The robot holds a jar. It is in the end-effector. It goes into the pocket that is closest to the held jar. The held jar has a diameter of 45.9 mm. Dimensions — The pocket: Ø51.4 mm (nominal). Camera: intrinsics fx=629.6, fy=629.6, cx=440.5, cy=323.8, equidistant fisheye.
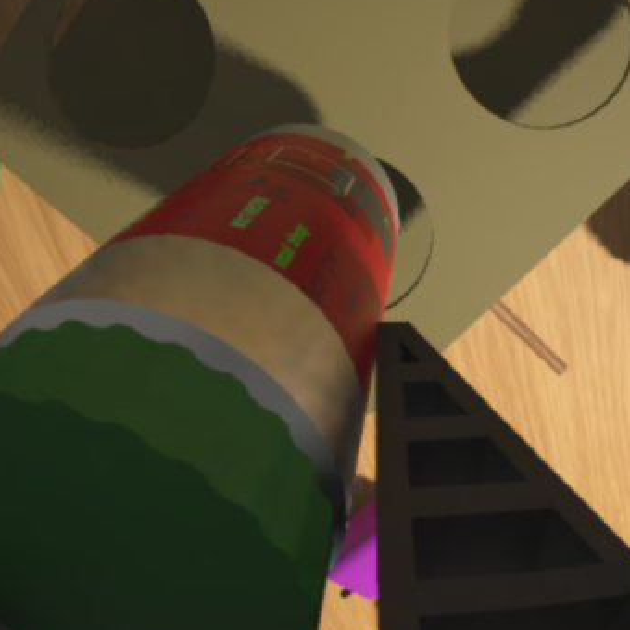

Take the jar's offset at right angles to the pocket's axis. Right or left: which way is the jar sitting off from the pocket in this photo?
left
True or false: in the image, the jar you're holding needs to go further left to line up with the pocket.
False
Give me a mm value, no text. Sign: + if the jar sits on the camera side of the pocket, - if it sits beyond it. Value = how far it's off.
12.1
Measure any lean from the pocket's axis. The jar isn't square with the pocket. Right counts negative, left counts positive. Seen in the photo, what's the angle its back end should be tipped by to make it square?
-5°
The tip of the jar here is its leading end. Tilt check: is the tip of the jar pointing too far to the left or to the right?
right
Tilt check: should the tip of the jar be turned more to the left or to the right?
left
